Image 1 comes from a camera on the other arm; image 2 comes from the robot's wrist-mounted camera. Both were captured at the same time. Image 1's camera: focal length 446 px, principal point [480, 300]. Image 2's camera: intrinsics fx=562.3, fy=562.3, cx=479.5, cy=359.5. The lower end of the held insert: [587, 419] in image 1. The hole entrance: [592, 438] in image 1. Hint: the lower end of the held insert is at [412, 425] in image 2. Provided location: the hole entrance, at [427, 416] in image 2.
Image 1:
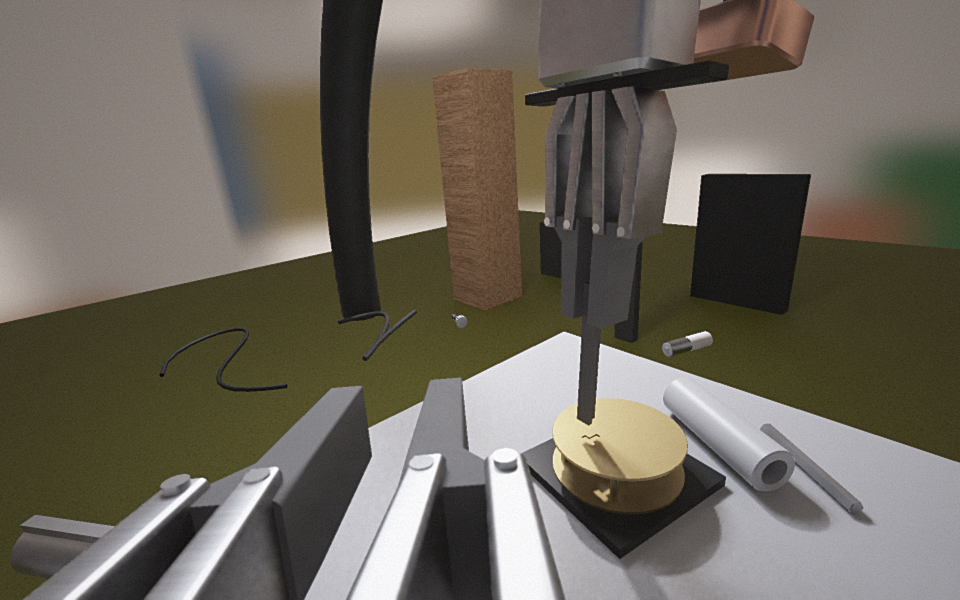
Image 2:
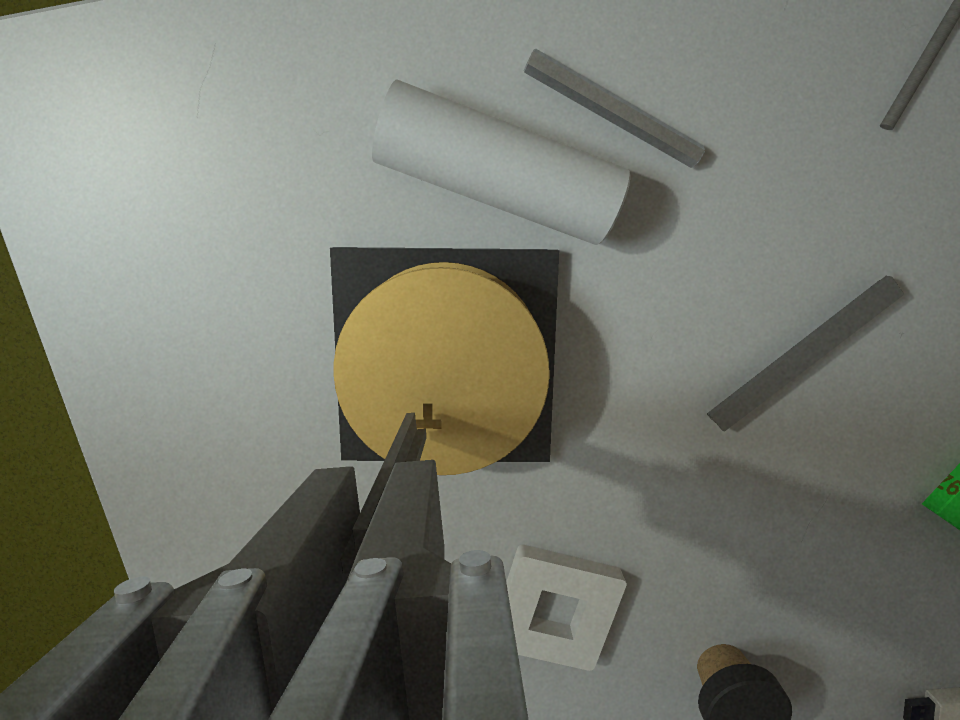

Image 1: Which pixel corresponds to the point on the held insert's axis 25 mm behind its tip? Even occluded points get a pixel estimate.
[590, 383]
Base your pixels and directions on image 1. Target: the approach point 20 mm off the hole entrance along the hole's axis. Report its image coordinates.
[593, 410]
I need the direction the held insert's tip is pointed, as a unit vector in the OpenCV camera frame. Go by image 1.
[0.02, 0.95, 0.30]
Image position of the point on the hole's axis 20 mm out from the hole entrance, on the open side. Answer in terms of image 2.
[422, 436]
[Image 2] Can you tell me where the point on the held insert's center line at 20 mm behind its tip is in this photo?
[405, 443]
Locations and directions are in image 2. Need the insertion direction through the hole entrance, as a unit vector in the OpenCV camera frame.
[-0.01, -0.25, 0.97]
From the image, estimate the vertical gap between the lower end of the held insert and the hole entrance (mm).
10
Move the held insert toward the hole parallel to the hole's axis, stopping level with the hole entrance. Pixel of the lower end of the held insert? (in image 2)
[415, 415]
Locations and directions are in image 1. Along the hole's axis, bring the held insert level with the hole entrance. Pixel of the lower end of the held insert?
[587, 434]
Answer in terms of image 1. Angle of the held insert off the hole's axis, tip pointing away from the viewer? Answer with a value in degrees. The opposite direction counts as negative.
-3
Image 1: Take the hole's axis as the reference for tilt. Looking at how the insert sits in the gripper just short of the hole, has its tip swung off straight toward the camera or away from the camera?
Its tip has swung 3° toward the camera.
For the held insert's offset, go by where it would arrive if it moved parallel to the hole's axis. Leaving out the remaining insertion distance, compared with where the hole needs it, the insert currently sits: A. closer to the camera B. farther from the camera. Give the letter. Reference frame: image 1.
B
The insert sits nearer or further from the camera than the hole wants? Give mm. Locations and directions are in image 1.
Further, 4 mm.
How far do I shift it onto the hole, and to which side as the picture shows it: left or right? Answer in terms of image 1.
3 mm to the right
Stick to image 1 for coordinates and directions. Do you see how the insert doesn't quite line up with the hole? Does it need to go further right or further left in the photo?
It needs to go further right.
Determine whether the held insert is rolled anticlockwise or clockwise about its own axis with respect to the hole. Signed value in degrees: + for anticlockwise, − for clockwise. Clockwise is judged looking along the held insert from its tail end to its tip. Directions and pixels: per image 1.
5
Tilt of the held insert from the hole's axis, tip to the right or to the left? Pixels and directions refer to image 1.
Left
